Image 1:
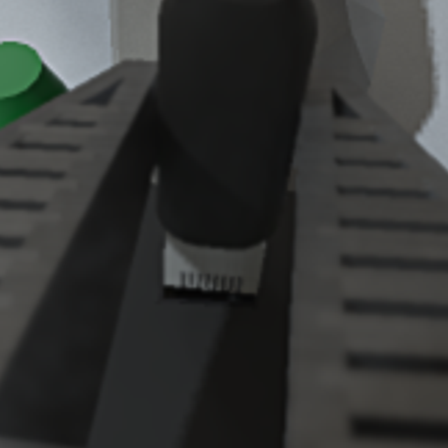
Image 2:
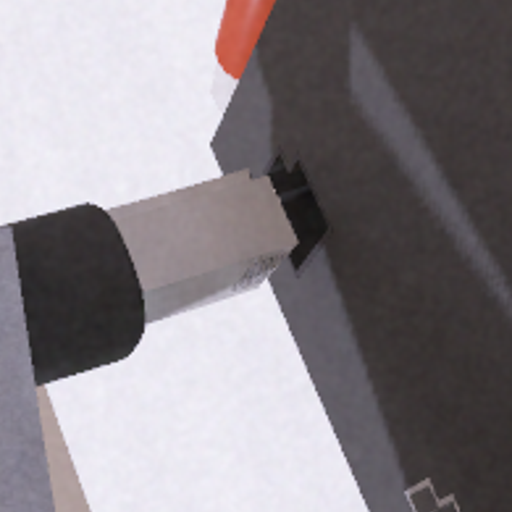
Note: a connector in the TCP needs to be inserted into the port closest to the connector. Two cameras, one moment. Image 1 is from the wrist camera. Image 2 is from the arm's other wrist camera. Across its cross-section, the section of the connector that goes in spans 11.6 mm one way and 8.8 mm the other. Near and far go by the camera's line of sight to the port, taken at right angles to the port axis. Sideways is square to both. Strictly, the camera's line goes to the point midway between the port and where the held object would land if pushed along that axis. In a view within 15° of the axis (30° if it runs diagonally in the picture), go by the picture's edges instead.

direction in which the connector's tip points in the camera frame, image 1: [-0.10, 0.69, 0.72]
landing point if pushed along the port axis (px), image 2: [301, 220]
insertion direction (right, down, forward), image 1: [-0.01, 0.70, 0.71]

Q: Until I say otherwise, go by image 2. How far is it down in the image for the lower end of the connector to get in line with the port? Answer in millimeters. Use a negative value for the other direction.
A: -0.4
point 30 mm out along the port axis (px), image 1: [199, 134]
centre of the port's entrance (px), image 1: [210, 276]
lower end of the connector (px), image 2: [265, 233]

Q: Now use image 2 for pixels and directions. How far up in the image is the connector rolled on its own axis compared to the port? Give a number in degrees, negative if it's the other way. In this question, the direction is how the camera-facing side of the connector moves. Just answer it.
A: 0.0

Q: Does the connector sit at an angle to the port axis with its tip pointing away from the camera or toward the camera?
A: away

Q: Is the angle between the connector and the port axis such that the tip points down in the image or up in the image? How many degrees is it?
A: down, 0.8 deg
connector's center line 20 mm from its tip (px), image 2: [57, 296]
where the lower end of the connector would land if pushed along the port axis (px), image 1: [214, 280]
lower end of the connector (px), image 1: [213, 266]
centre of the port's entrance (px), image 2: [297, 217]
